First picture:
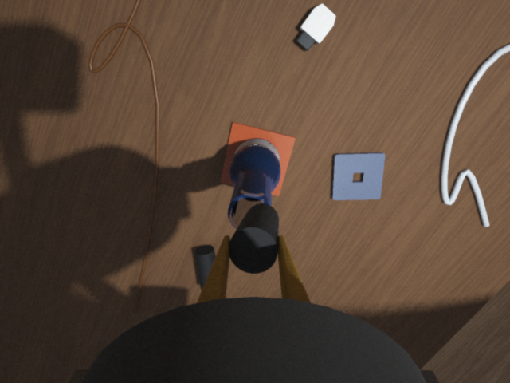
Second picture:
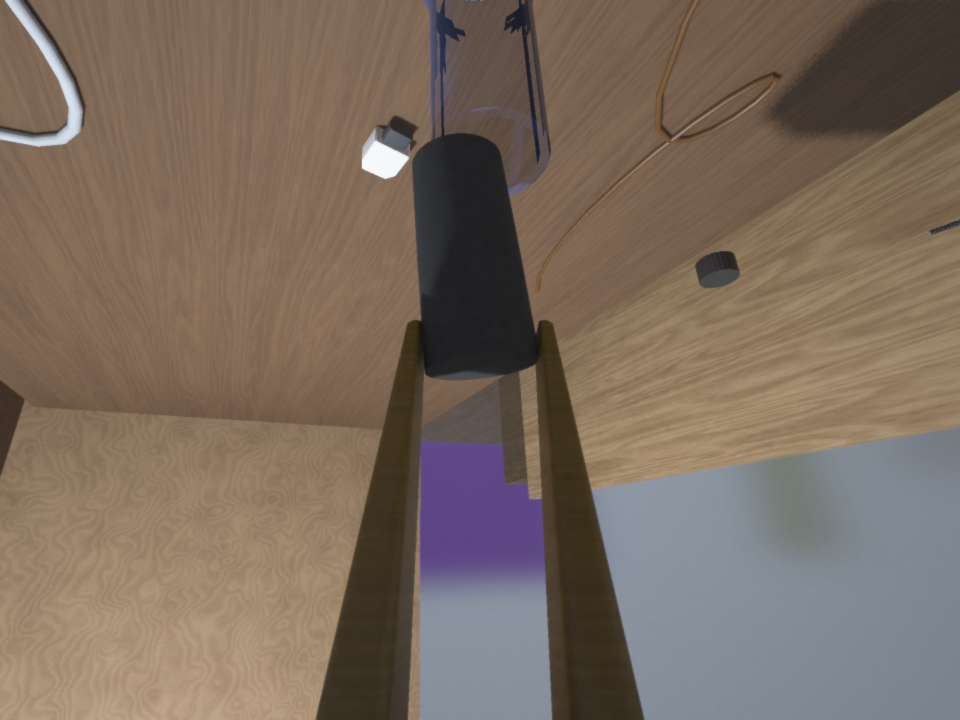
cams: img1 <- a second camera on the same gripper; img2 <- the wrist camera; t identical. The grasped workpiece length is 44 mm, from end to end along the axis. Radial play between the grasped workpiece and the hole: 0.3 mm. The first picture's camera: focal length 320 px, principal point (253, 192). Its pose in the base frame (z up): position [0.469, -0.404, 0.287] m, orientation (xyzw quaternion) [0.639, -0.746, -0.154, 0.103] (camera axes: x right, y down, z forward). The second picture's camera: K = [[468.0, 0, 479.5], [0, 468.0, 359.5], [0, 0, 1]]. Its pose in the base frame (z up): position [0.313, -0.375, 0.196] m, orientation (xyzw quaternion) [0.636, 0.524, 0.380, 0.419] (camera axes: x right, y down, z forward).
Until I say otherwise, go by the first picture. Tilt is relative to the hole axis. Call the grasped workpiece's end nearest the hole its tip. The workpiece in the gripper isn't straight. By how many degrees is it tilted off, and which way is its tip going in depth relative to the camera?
7°, tip away from the camera
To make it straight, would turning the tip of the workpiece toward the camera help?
Yes
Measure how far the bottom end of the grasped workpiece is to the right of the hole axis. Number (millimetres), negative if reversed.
7.5
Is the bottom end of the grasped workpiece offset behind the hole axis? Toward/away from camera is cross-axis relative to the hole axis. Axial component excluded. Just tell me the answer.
yes
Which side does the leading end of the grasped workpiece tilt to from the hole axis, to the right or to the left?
right
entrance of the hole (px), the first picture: (249, 214)
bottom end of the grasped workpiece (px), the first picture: (262, 219)
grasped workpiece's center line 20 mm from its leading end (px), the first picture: (258, 231)
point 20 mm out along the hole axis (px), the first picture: (247, 230)
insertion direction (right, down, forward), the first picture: [0.04, -0.36, 0.93]
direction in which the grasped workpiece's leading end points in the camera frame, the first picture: [0.12, -0.23, 0.96]
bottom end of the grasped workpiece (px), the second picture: (457, 165)
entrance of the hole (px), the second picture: (490, 158)
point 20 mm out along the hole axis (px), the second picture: (496, 235)
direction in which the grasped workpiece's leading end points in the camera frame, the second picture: [-0.12, -0.97, 0.23]
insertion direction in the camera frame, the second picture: [-0.04, -0.93, 0.36]
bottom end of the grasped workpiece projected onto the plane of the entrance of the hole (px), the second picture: (456, 153)
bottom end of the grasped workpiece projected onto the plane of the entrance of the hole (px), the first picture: (262, 217)
